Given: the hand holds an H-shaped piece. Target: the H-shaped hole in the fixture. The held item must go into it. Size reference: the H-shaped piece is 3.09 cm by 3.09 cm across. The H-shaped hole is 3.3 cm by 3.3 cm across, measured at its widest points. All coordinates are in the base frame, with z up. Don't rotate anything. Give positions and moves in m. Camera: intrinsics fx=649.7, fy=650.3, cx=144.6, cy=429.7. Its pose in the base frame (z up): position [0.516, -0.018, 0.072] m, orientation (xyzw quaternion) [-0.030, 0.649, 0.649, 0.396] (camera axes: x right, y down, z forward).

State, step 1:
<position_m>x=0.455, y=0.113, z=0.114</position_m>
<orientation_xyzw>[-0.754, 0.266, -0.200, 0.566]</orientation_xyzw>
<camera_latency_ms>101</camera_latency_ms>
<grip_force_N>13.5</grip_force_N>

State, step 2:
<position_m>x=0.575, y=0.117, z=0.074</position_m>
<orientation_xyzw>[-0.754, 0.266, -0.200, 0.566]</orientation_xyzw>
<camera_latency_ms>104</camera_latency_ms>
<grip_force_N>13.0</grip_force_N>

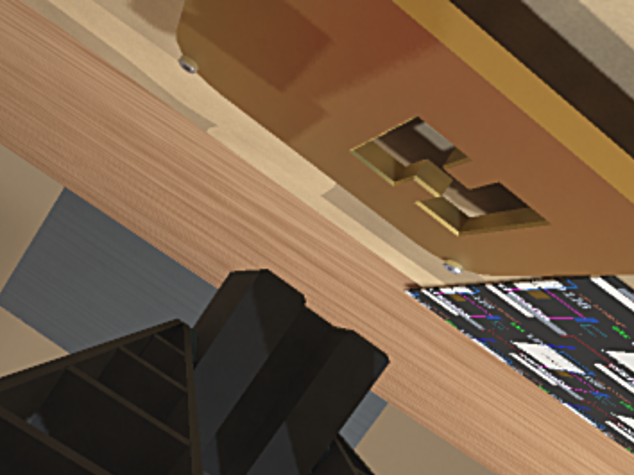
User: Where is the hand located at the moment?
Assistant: x=0.575, y=0.117, z=0.074
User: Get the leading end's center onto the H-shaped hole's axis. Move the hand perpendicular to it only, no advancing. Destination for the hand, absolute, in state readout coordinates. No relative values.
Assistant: x=0.571, y=0.128, z=0.074
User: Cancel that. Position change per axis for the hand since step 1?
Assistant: x=0.120, y=0.004, z=-0.040
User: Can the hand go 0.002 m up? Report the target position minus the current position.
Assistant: x=0.000, y=0.000, z=0.002
